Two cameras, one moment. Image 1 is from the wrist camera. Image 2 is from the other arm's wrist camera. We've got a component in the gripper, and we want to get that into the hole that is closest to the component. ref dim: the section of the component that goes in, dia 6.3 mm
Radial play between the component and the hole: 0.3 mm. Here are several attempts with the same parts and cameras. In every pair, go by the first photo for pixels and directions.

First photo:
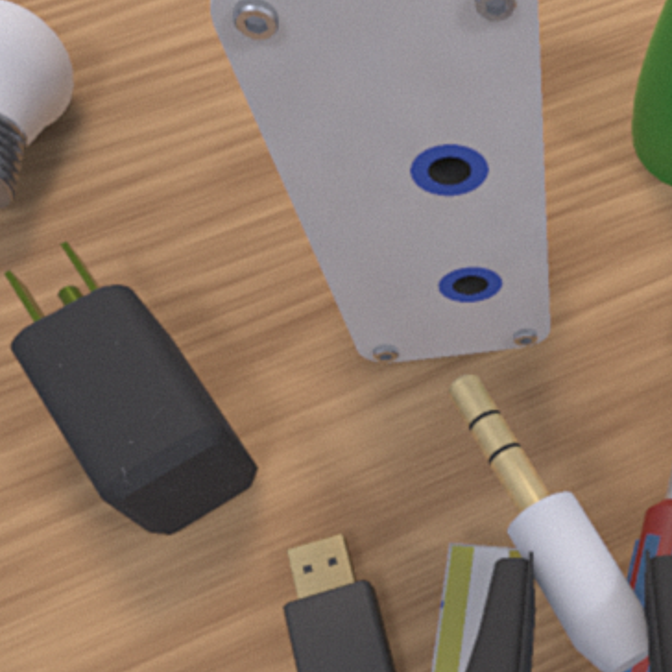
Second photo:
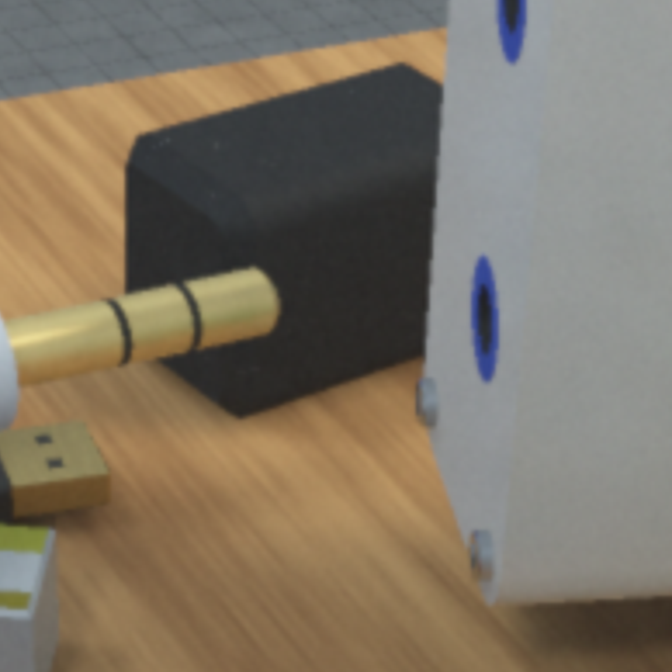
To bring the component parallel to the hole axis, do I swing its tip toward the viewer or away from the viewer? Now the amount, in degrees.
Toward, 2.9 degrees
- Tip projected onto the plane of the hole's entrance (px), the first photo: (450, 284)

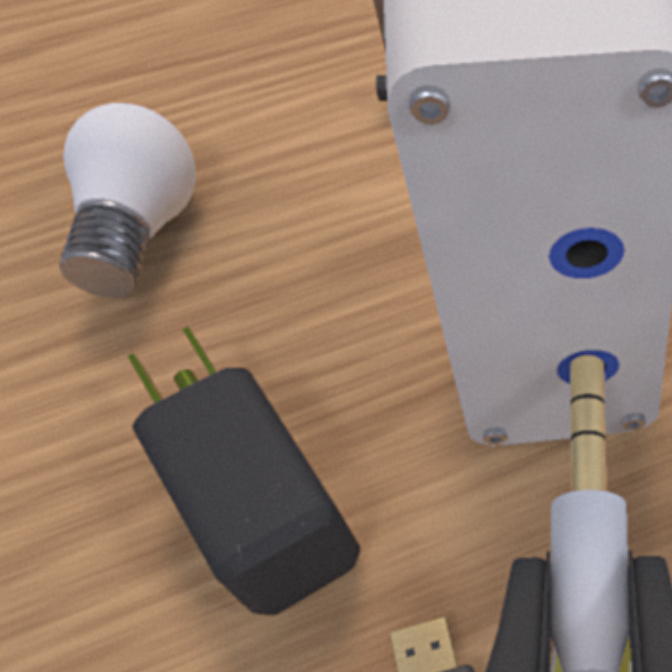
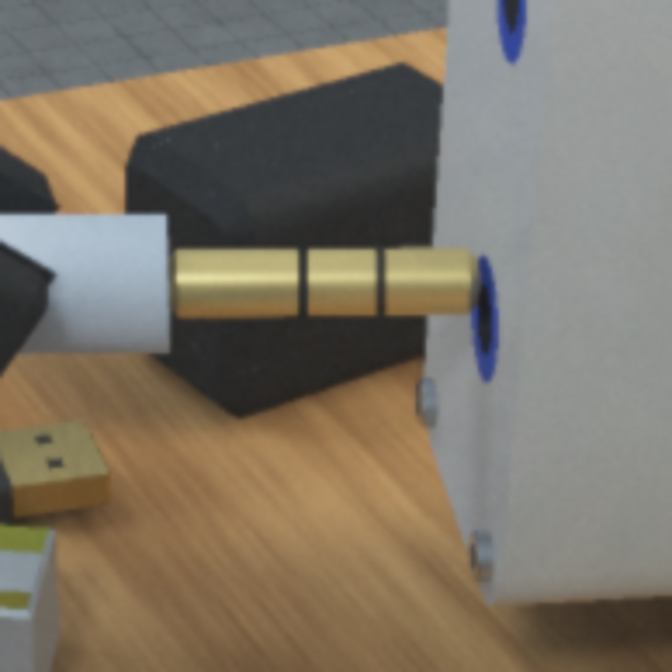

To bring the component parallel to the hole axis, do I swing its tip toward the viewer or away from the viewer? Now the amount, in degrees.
Away, 1.1 degrees
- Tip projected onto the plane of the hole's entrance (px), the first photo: (586, 356)

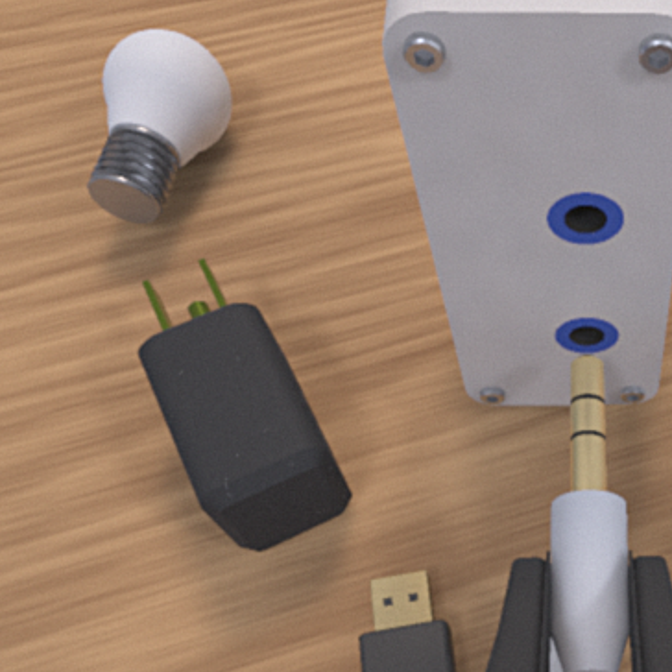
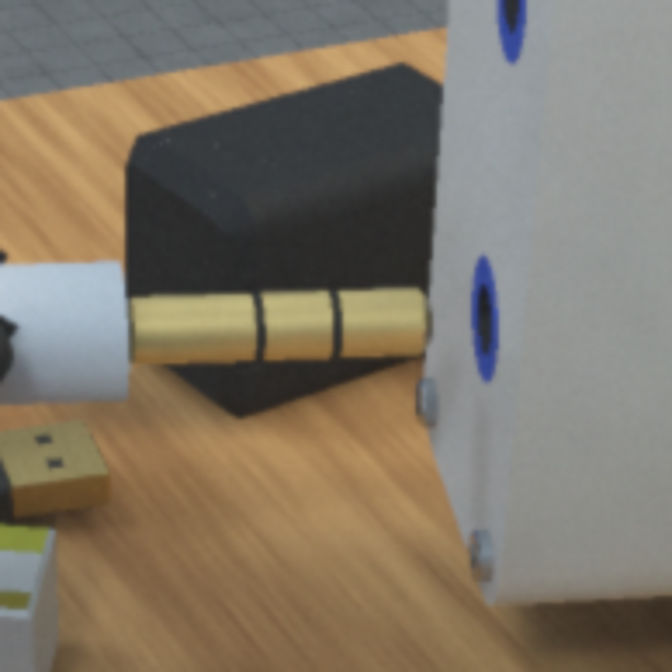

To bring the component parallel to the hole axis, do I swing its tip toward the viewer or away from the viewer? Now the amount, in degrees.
Toward, 0.4 degrees
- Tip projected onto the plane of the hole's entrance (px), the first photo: (586, 335)
